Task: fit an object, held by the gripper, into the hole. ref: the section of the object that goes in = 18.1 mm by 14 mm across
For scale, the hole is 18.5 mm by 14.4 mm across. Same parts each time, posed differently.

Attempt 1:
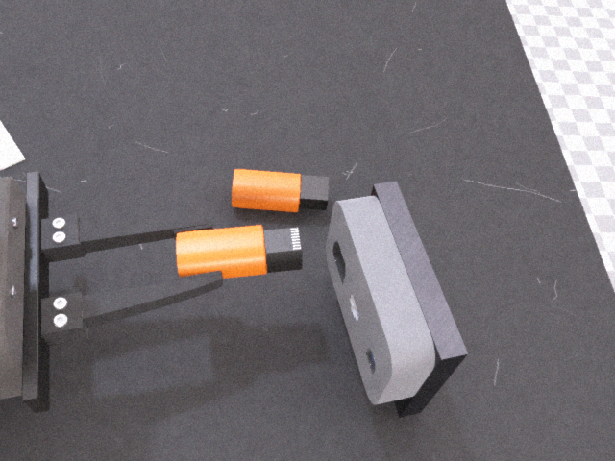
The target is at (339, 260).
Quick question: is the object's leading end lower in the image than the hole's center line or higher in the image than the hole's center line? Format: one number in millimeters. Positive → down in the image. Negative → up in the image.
-10.2
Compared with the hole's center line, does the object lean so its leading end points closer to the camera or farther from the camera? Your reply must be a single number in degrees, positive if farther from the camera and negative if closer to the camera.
-6
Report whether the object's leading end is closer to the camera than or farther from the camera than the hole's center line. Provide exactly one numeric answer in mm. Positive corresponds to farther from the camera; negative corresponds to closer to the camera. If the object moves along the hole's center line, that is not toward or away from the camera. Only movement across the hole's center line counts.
-3.6
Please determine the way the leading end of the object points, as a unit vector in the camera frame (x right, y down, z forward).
[0.99, -0.09, 0.09]

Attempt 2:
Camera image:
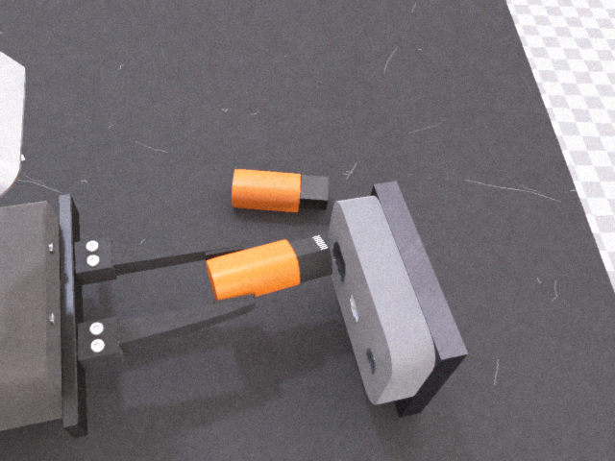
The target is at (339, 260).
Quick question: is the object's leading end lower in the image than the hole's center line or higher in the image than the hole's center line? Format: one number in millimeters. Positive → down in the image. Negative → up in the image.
-4.9
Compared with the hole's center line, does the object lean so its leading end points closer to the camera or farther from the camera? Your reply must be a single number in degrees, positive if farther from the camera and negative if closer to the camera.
3
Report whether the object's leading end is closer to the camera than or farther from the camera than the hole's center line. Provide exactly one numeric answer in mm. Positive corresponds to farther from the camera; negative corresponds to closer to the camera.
2.8
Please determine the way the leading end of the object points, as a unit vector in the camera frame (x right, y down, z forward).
[0.94, -0.24, 0.25]

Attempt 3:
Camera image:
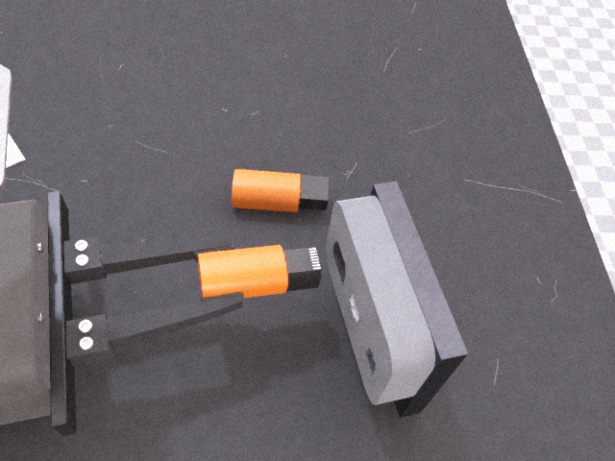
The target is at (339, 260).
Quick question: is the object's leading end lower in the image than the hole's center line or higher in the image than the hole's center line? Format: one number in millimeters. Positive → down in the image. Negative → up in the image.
0.3
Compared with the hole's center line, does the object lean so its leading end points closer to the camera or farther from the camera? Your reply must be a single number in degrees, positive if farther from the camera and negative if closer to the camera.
2
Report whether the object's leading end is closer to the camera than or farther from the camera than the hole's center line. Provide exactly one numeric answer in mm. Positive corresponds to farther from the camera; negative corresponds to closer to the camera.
4.4
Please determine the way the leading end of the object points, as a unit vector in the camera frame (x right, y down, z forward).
[0.97, -0.10, 0.23]
